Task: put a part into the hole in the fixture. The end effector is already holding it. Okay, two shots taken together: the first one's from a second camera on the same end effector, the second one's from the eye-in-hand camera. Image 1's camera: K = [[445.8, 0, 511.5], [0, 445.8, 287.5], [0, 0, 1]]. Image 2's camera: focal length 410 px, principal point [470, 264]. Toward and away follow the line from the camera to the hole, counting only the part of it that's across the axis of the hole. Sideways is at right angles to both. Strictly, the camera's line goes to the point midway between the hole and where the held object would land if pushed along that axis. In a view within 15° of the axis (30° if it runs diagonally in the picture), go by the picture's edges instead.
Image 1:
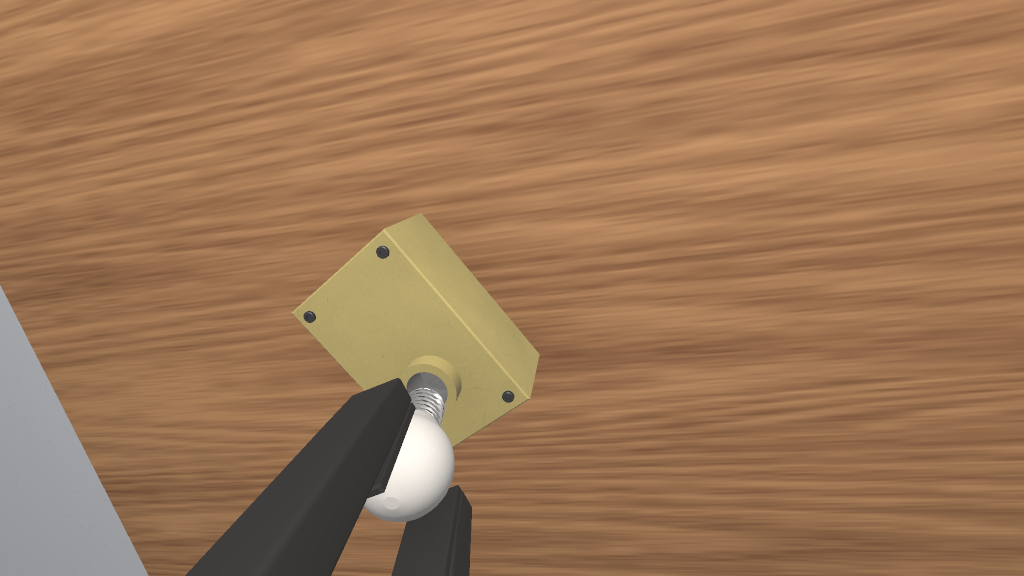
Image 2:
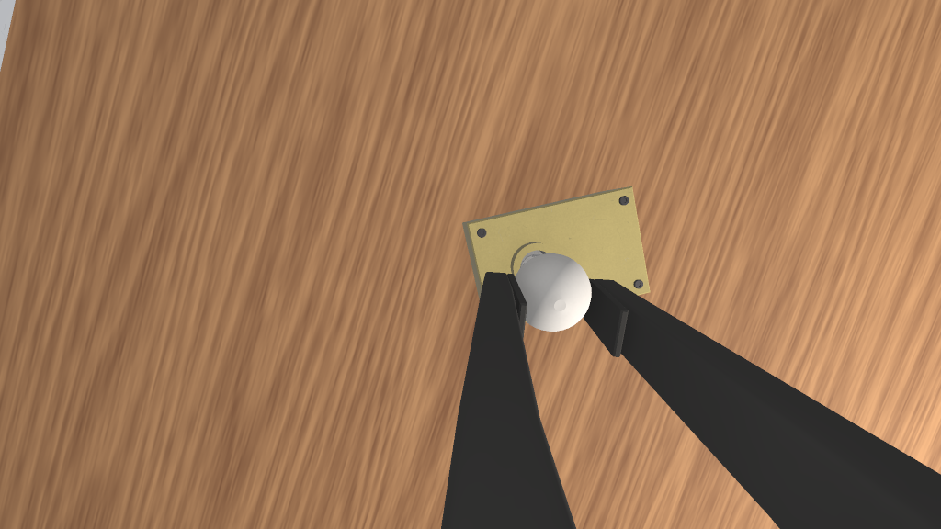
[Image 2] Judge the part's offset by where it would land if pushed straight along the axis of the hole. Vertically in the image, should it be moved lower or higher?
Higher

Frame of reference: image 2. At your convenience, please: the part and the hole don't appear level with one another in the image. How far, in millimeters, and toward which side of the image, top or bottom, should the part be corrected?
Toward the top, 1.1 mm

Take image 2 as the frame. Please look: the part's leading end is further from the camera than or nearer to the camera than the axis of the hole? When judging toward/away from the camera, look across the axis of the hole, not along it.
nearer

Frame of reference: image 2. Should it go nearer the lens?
No

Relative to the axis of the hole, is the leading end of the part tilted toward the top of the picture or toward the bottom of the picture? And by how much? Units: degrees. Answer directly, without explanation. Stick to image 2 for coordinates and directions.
up, 9°

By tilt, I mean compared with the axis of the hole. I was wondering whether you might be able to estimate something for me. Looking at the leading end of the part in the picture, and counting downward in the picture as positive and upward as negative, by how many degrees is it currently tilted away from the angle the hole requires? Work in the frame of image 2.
-9°
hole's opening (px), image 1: [426, 391]
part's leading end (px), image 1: [425, 404]
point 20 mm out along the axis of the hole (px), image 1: [405, 425]
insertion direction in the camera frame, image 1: [0.15, -0.31, 0.94]
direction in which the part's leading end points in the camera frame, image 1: [0.00, -0.29, 0.96]
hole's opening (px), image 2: [537, 267]
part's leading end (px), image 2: [535, 269]
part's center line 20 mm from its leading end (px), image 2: [544, 283]
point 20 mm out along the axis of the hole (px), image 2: [549, 273]
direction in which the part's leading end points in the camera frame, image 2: [-0.02, -0.25, 0.97]
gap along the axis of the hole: 5.4 mm
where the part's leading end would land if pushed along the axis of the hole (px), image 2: [532, 267]
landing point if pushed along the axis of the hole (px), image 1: [430, 396]

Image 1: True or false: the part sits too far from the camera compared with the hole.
True

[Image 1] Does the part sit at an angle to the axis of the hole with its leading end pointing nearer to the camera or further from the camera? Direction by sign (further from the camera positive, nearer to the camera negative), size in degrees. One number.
5

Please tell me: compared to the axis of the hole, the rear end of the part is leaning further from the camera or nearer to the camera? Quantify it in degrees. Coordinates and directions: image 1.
nearer, 5°
